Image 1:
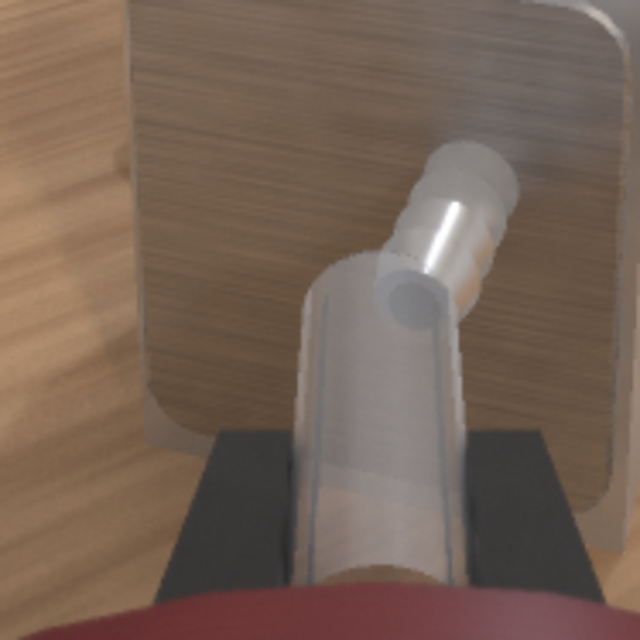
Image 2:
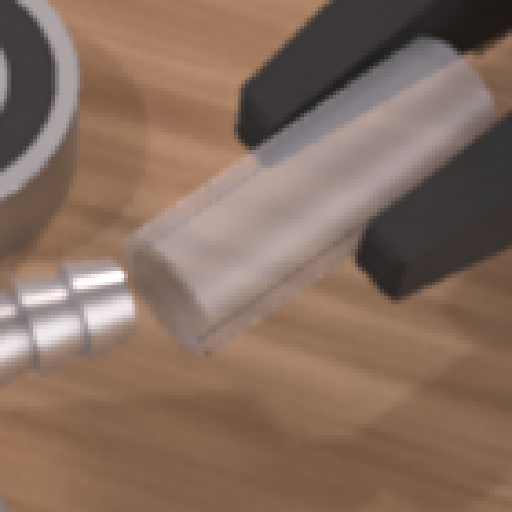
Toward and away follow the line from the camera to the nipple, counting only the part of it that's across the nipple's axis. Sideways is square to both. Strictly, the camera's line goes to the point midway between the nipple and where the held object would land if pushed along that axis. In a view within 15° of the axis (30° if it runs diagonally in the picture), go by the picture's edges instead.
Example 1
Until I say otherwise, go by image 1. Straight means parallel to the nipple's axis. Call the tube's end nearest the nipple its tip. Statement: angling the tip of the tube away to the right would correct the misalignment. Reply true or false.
true
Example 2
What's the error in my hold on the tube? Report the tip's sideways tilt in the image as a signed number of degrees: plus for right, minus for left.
-15.9°
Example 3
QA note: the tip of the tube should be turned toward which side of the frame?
Right
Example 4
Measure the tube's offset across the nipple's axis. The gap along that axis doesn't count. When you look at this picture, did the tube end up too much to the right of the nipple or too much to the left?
left
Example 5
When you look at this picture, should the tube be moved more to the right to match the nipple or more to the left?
right
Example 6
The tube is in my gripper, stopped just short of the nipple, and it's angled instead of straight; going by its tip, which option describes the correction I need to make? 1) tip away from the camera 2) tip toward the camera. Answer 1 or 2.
2
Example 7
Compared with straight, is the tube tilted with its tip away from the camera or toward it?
It's tilted with its tip away from the camera.
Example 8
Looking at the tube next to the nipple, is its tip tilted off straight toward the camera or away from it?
Its tip is tilted off away from the camera.
